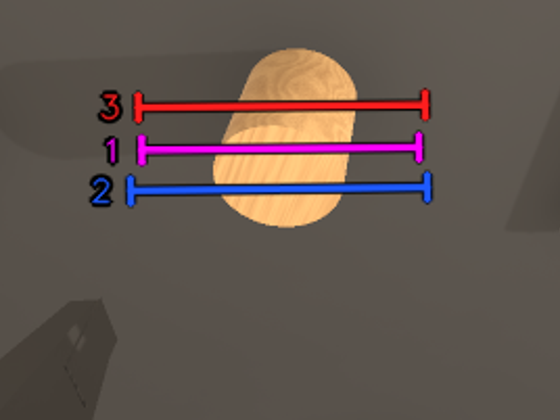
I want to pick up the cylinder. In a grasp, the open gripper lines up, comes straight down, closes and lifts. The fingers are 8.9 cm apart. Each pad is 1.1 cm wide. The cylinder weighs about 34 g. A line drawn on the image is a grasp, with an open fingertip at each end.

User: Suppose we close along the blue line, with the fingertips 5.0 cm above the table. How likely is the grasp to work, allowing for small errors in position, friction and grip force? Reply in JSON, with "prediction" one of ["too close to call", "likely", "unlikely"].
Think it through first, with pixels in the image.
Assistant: Open fingertips: (130, 190) and (427, 187)
Way in: clear.
Between the pads: nothing. They close 0.4 cm short of it.
Answer: {"prediction": "unlikely"}
